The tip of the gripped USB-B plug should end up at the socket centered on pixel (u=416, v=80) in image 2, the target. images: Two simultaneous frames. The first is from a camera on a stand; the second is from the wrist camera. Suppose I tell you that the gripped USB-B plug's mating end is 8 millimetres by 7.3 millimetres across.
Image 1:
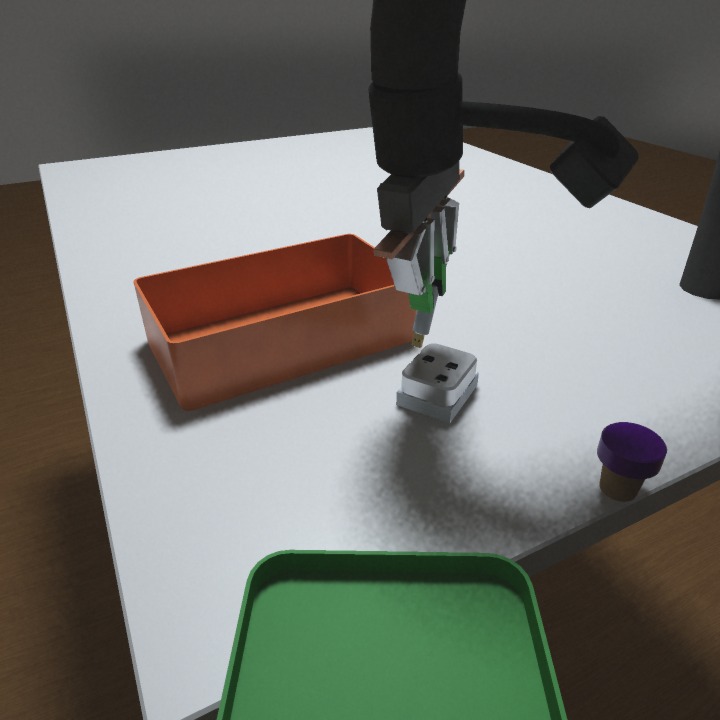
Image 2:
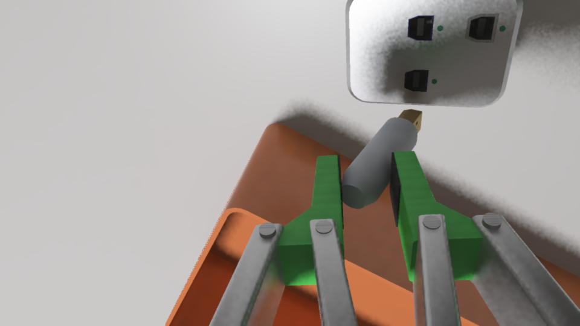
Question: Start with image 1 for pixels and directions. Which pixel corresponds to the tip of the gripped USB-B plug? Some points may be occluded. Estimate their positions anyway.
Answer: (417, 345)
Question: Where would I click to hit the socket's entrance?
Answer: (428, 358)
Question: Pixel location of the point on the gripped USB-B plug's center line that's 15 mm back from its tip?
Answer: (421, 329)
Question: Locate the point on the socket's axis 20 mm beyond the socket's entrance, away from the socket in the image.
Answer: (430, 338)
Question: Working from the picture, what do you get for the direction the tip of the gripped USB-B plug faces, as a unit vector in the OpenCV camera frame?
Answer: [-0.19, 0.93, 0.32]
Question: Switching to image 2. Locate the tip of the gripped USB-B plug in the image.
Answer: (412, 118)
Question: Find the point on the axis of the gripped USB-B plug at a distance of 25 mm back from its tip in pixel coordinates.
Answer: (387, 151)
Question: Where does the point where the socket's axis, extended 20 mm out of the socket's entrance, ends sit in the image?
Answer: (414, 108)
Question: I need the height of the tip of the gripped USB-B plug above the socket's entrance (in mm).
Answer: 9
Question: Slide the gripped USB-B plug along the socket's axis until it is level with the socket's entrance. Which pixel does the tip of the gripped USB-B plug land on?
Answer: (413, 106)
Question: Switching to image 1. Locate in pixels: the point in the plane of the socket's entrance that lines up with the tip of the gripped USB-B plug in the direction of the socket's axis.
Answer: (416, 354)
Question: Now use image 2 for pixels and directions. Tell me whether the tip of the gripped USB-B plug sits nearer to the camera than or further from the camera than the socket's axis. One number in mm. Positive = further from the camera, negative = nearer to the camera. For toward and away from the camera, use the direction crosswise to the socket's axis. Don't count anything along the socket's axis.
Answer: 11
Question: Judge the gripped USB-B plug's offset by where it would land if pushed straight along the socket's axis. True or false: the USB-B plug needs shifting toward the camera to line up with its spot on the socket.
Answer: True
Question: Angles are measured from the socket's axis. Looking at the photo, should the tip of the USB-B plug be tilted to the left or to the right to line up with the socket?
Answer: To the left.
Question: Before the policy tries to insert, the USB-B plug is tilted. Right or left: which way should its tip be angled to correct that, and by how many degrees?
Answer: Left, 18 degrees
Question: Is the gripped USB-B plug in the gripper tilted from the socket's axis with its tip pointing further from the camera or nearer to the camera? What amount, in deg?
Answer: 2° further
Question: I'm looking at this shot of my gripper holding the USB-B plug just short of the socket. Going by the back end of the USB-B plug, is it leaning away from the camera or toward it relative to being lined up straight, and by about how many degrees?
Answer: Toward the camera, 2°
